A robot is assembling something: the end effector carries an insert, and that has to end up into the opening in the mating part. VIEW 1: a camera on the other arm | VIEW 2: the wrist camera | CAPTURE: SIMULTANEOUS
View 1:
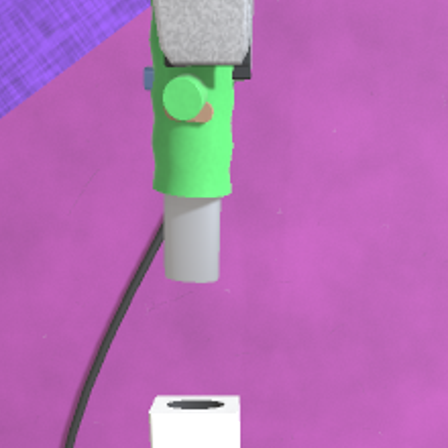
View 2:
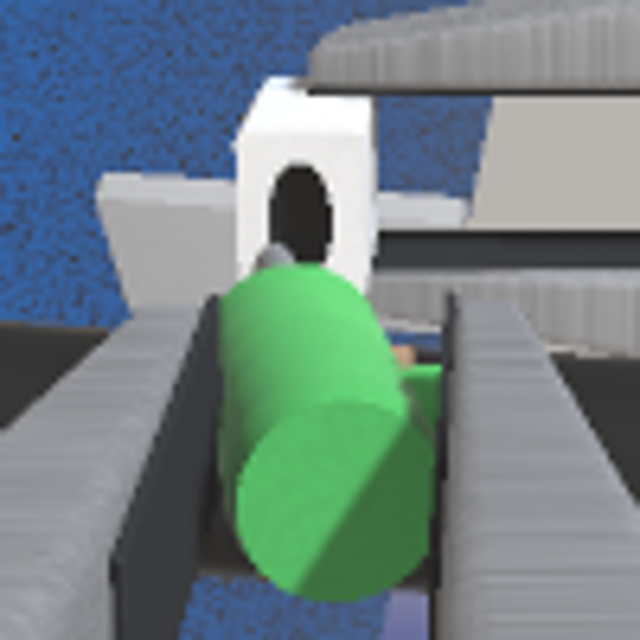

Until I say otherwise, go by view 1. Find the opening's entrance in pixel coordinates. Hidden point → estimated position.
(195, 404)

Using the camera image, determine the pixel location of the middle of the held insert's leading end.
(191, 278)

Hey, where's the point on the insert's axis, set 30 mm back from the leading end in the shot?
(192, 89)

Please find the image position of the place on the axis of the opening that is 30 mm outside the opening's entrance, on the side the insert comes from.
(190, 238)

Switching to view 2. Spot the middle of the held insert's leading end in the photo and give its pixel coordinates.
(275, 301)

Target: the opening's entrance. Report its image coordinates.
(300, 221)

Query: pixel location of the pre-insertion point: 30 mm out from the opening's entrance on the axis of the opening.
(265, 330)

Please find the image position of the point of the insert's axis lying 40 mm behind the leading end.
(329, 465)

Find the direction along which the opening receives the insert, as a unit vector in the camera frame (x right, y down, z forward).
[-0.06, -0.22, 0.97]

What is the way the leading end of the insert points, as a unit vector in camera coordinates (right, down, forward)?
[-0.23, -0.16, 0.96]

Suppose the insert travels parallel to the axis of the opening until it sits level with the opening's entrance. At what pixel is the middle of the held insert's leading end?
(301, 221)

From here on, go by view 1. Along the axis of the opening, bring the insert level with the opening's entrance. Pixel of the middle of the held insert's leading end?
(195, 404)

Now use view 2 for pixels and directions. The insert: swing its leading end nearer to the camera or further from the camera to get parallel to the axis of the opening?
nearer

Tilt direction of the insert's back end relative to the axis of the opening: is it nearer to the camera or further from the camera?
nearer

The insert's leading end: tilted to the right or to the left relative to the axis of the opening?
left

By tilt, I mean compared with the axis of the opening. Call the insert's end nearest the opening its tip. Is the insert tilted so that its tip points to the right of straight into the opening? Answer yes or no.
no

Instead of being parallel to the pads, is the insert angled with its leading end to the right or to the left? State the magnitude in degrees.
left, 10°
